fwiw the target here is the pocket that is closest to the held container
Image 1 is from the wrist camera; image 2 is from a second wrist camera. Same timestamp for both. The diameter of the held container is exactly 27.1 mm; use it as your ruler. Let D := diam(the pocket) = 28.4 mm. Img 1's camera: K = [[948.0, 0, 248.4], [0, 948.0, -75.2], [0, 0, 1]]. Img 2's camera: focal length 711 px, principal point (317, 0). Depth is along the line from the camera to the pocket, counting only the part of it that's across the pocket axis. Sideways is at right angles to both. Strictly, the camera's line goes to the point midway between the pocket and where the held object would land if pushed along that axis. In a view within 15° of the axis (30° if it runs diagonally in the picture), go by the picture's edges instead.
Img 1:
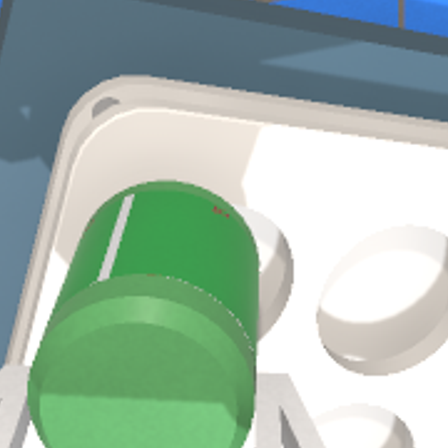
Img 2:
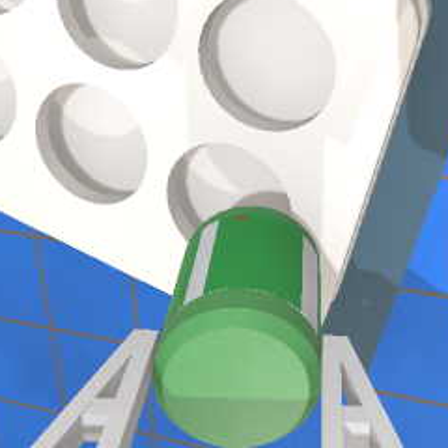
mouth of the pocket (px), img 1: (209, 286)
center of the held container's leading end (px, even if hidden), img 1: (169, 257)
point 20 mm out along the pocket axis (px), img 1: (245, 367)
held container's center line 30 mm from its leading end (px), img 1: (141, 394)
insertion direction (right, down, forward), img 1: [-0.29, -0.21, 0.93]
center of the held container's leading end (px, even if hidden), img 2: (252, 260)
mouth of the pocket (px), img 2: (227, 206)
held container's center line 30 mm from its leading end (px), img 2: (237, 375)
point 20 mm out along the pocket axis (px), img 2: (180, 262)
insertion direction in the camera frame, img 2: [0.31, -0.24, 0.92]
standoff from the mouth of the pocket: 3.8 mm
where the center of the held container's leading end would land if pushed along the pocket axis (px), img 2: (260, 249)
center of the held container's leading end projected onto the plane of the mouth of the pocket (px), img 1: (164, 244)
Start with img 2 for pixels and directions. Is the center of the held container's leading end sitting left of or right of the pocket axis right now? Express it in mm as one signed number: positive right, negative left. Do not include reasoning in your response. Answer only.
+10.6
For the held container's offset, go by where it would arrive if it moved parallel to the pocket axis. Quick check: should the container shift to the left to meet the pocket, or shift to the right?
It should shift to the left.
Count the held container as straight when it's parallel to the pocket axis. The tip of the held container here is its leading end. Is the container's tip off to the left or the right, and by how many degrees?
The left, 16°
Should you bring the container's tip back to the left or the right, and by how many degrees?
The right, 16°
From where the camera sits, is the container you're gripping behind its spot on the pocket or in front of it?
Behind
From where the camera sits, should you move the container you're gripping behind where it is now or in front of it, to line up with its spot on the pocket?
In front
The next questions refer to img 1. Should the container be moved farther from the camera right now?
Yes
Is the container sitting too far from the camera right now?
No
